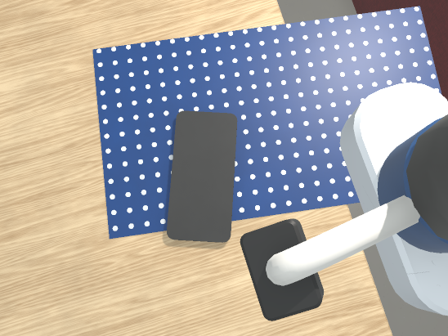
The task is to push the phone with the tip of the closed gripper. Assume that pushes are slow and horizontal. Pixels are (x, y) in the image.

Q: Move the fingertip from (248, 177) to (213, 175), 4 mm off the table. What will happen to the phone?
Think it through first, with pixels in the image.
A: In the image, it goes mostly left.
The center of mass is at (203, 175).
The push's line passes through the center of mass.
Pushing left, through the center of mass, slides it with almost no turn.
Answer: It slides along with almost no turn.
